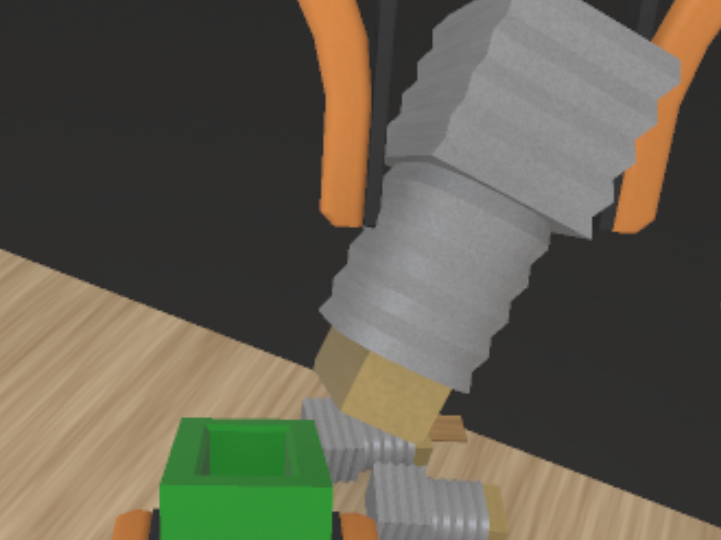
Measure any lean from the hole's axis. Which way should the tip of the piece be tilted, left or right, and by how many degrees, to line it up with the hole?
Right, 24 degrees
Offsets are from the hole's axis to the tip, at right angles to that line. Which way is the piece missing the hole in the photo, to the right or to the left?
It's missing it to the right.
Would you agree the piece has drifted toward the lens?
Yes
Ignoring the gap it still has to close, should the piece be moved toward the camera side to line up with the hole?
No
